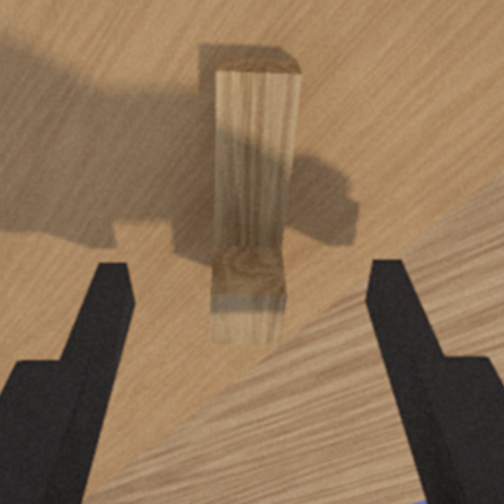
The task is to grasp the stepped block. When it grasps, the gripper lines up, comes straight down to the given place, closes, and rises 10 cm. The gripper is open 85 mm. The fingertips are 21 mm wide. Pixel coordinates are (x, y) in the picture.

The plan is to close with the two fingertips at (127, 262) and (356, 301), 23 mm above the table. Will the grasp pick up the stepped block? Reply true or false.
true
